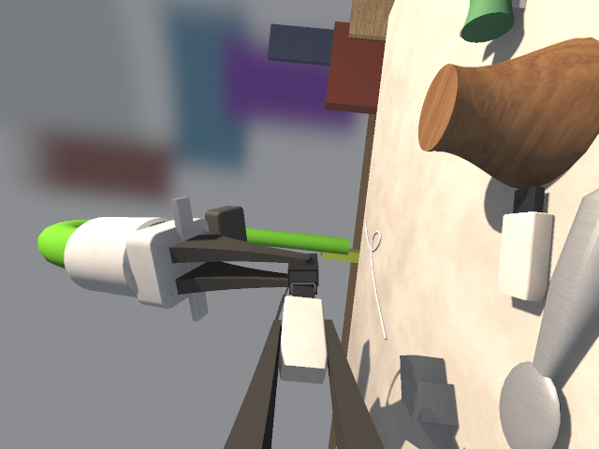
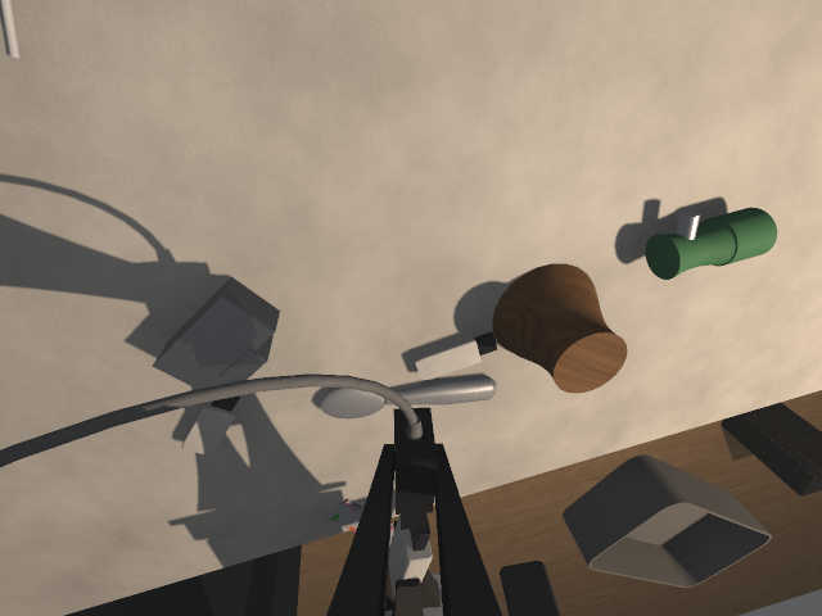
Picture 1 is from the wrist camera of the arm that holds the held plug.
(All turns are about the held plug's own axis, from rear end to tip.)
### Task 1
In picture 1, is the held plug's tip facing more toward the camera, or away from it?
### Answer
Away

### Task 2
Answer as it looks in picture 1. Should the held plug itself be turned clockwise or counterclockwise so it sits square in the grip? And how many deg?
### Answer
Counterclockwise, 7°

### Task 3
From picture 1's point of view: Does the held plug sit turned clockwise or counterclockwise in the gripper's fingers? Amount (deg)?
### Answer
Clockwise, 7°
